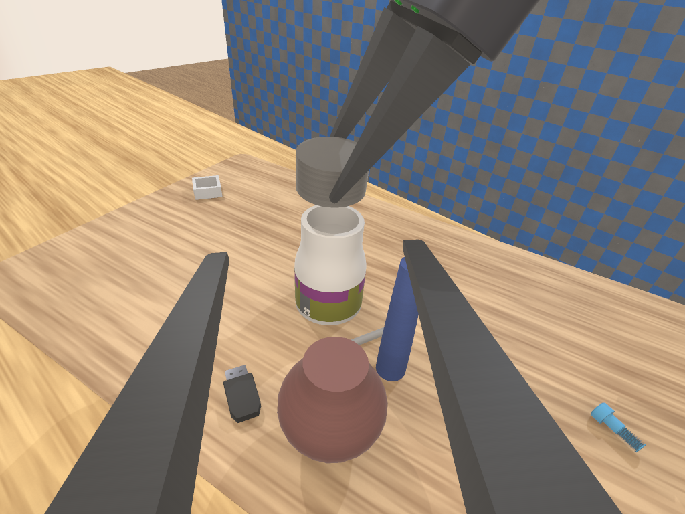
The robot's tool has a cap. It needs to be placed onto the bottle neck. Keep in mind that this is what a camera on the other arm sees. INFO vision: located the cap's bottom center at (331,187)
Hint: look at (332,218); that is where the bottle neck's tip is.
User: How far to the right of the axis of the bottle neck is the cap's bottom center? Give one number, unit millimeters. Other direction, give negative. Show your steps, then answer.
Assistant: Bottom at (331,187), bottle neck at (332,218)
Gap along the axis ≈ 17.4 mm
Pushed straight on, it lands at (330,208)
Its miss has a component of 3.4 px left
Scale that way ≈ 1.37 px/mm
Offset = 3.4 / 1.37 = 2.5 mm
Answer: -2.5
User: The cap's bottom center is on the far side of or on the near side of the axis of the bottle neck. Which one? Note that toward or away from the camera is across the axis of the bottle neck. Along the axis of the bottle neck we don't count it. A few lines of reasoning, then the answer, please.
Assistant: Bottom at (331,187), bottle neck at (332,218)
Gap along the axis ≈ 17.4 mm
Pushed straight on, it lands at (330,208)
Its miss has a component of 9.6 px to the far side
Scale that way ≈ 0.73 px/mm
Offset = 9.6 / 0.73 = 13.2 mm
Answer: far side
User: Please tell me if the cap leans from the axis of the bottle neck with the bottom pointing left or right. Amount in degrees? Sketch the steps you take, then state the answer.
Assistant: Bottom at (331,187)
20 mm back along its center line: (332,162)
If it were straight, that would be at (332,161)
The difference has a component of 0.7 px right
At about 1.47 px/mm, that's 0.7 / 1.47 = 0.5 mm
Its upper end leans asin(0.5 / 20) = 1° that way, so its bottom points left
Answer: left, 1 degree
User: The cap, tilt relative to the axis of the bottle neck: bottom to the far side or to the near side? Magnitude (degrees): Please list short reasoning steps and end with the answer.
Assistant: If it were straight, the cap would be seen about 62° from end-on
It's seen about 58° from end-on
Its upper end leans 62 - 58 = 4° to the near side, so its bottom points to the far side
Answer: far side, 4 degrees
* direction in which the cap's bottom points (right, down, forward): [-0.09, 0.74, 0.67]
